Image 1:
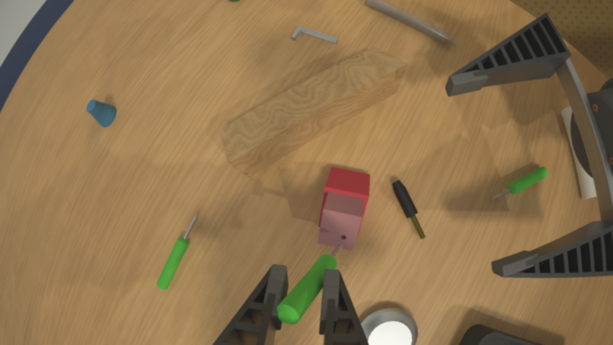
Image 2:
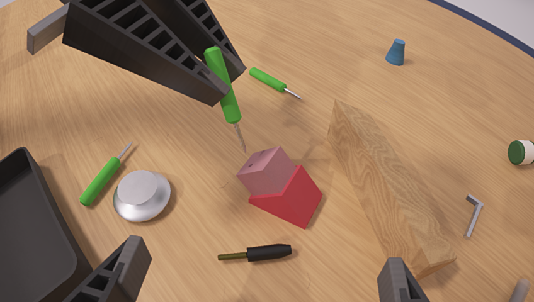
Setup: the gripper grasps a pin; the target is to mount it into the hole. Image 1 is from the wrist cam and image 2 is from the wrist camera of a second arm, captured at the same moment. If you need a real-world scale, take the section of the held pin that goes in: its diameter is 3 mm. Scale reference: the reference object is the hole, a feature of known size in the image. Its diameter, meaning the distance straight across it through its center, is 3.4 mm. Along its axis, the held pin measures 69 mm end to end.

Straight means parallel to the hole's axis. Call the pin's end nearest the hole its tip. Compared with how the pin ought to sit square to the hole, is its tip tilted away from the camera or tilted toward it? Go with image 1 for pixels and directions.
Away from the camera

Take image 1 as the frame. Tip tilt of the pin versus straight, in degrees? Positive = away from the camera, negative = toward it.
+14.0°

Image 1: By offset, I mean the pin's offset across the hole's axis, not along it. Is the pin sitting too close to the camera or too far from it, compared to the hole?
Too close

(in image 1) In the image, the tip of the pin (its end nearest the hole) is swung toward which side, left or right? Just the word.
right

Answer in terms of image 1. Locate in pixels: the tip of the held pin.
(342, 242)

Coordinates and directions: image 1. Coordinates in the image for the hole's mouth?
(343, 237)

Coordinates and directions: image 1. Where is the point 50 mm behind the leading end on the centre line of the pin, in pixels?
(305, 291)

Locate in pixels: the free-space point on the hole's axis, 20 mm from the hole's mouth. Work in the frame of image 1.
(339, 260)

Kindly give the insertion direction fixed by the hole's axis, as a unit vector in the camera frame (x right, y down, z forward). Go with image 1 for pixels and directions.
[0.22, -0.46, 0.86]

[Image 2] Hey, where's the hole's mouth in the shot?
(250, 165)

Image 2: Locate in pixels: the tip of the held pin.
(245, 154)

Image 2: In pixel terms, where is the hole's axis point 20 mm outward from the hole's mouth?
(231, 142)

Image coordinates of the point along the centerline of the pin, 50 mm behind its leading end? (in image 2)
(220, 77)

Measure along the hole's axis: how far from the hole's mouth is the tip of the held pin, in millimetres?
8.6 mm

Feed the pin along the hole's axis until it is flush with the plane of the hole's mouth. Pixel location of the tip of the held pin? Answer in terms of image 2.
(254, 164)

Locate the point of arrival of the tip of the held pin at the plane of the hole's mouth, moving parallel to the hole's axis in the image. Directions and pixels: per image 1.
(344, 233)

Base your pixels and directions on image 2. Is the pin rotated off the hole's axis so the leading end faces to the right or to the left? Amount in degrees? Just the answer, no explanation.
left, 18.7 degrees

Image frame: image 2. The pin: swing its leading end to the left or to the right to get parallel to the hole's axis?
right

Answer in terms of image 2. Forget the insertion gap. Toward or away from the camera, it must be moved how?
Away from the camera

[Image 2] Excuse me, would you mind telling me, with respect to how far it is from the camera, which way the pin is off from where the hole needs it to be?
Too near the camera
